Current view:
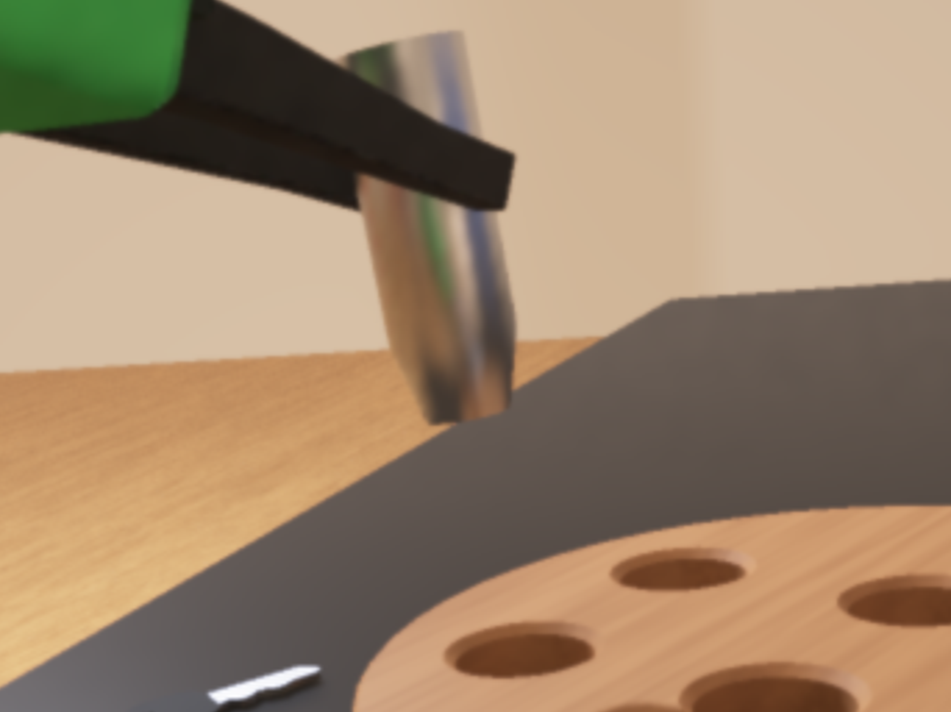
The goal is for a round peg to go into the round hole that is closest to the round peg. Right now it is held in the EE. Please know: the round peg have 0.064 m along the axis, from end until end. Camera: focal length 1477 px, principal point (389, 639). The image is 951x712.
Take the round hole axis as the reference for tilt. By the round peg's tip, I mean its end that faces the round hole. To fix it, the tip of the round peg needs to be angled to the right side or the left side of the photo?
It needs to be angled to the left side.
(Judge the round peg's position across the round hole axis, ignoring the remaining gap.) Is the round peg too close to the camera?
No.
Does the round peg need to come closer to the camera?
Yes.
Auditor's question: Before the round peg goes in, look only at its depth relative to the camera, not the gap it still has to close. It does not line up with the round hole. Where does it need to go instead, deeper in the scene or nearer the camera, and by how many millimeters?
Nearer the camera, 3.4 mm
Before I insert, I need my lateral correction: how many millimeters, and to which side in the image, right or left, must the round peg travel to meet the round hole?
5.7 mm, right
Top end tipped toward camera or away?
away
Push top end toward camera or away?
toward
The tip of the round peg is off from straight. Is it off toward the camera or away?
toward
